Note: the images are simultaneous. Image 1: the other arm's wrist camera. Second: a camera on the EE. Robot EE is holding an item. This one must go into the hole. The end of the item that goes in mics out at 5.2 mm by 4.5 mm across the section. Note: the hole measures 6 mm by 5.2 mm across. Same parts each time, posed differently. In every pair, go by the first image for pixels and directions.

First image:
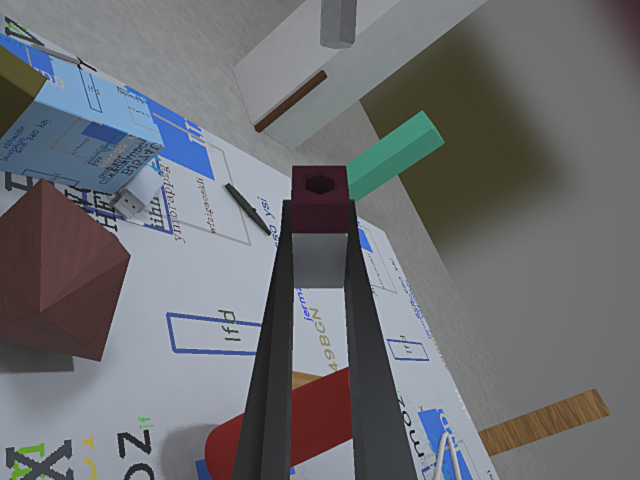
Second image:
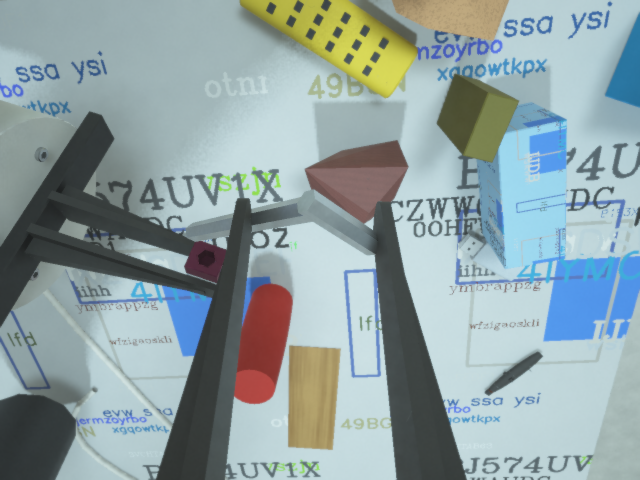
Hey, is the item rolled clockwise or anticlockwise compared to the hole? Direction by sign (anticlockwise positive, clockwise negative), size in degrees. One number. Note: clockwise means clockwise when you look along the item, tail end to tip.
4

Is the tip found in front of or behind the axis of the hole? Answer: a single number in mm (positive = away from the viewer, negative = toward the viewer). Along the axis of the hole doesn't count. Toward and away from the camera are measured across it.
-1

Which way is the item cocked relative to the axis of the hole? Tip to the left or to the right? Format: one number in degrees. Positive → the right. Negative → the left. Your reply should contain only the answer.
-1
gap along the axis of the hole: 25 mm

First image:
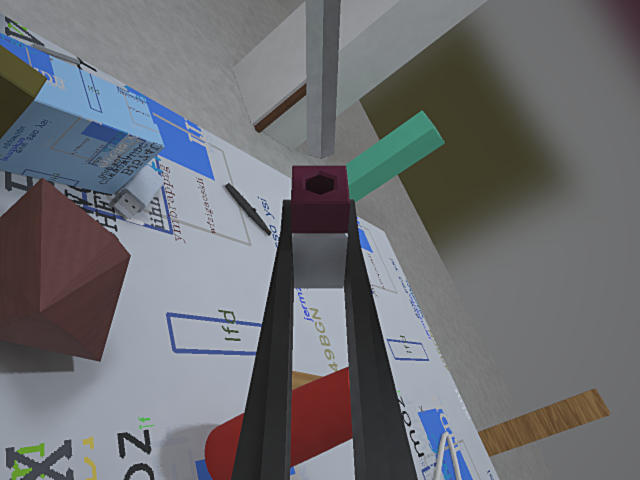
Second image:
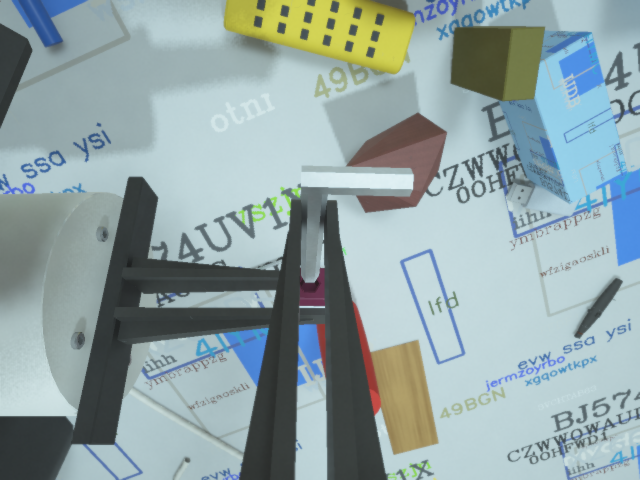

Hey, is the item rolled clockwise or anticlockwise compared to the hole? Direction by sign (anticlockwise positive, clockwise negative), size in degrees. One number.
0

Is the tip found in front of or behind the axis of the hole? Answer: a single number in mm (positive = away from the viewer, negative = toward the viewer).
0

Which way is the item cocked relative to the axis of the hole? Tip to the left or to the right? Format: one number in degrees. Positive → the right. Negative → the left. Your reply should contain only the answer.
0
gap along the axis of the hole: 7 mm

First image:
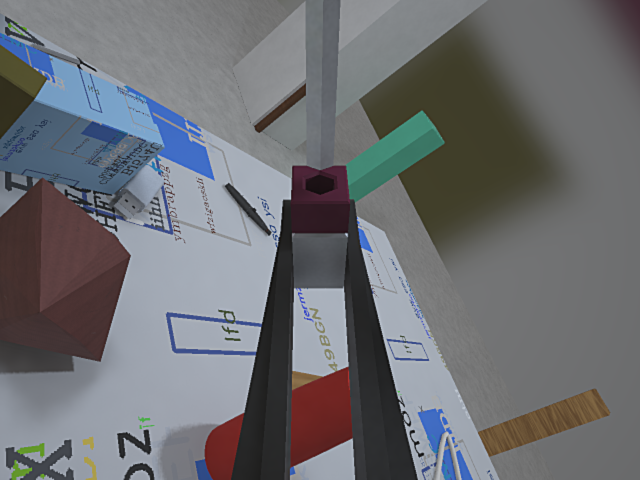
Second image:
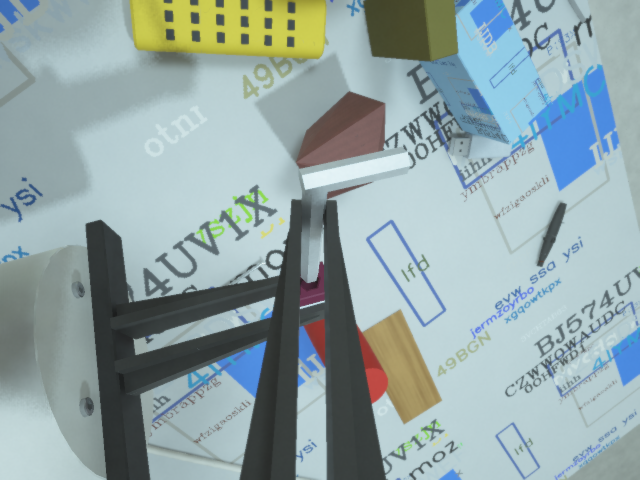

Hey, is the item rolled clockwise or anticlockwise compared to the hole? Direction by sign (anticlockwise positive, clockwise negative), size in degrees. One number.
0

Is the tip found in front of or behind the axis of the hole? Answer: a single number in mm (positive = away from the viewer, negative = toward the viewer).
0

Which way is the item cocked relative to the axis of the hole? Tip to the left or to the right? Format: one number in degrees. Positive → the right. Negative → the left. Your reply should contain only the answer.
0
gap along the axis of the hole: 4 mm
